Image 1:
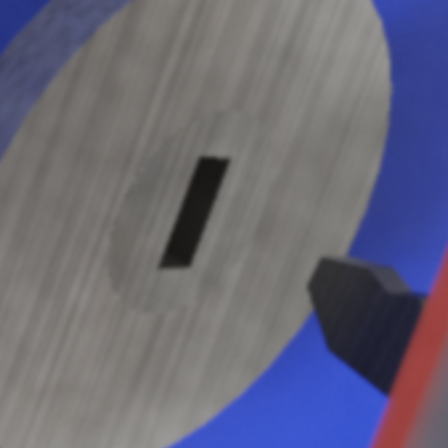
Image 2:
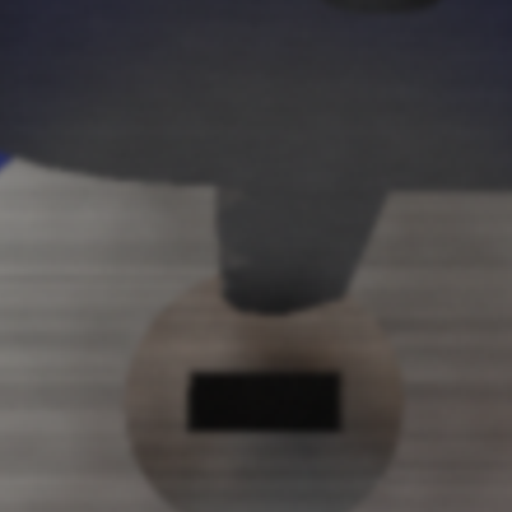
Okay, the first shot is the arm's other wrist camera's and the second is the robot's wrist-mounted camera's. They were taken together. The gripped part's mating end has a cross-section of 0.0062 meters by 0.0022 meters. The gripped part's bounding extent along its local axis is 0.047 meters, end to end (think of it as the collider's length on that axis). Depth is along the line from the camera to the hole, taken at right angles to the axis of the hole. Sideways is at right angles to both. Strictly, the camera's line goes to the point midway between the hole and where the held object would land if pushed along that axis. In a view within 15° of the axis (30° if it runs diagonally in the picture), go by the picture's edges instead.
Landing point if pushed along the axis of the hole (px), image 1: [229, 213]
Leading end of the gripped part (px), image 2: [263, 289]
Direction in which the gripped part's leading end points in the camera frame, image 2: [-0.11, 0.38, 0.92]
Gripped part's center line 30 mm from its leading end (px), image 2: [340, 64]
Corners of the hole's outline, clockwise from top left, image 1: [198, 156], [231, 156], [189, 267], [156, 269]
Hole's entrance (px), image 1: [194, 212]
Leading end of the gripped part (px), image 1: [326, 270]
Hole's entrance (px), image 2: [264, 402]
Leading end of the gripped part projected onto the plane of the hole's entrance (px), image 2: [266, 333]
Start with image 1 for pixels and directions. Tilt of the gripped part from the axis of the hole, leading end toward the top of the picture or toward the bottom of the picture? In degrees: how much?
Up, 6°
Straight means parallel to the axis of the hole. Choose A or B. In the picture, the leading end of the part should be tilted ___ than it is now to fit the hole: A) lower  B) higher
A
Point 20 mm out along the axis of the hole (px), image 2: [253, 279]
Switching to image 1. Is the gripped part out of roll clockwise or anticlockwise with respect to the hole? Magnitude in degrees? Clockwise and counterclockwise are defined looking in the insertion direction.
0°
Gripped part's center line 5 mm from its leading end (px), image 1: [390, 320]
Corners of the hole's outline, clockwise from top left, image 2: [187, 371], [341, 371], [341, 433], [186, 433]
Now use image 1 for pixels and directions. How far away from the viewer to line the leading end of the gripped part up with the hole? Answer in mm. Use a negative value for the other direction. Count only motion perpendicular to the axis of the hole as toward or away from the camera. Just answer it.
-2.9
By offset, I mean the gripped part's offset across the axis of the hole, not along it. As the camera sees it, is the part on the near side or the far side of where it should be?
the far side
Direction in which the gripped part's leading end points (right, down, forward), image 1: [-0.76, -0.48, 0.44]
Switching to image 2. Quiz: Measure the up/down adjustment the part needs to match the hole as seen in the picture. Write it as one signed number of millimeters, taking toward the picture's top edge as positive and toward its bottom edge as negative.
-3.0 mm
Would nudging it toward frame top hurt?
Yes
